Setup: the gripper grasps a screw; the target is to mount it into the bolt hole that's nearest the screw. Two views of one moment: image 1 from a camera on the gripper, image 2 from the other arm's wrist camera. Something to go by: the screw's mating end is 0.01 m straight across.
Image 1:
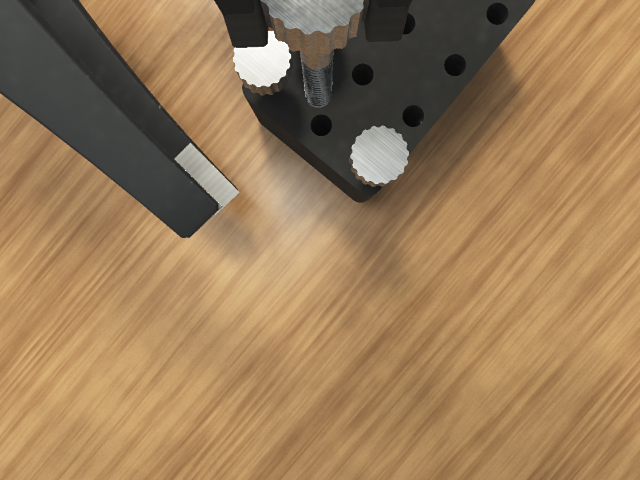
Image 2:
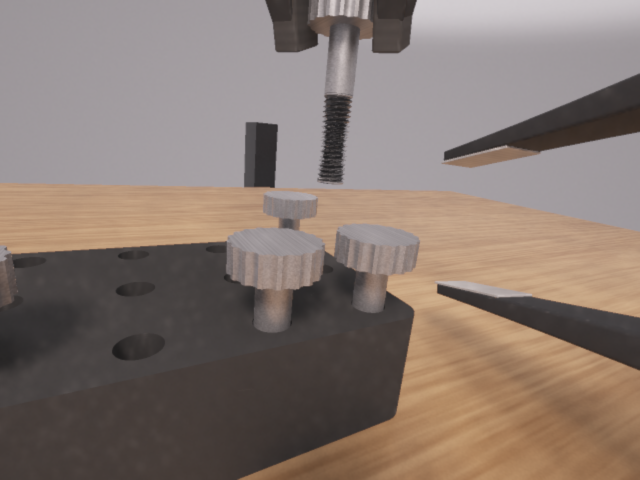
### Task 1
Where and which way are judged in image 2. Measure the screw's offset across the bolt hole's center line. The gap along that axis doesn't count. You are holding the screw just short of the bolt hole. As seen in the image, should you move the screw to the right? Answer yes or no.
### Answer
No
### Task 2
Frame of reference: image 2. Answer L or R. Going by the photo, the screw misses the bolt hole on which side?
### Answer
R
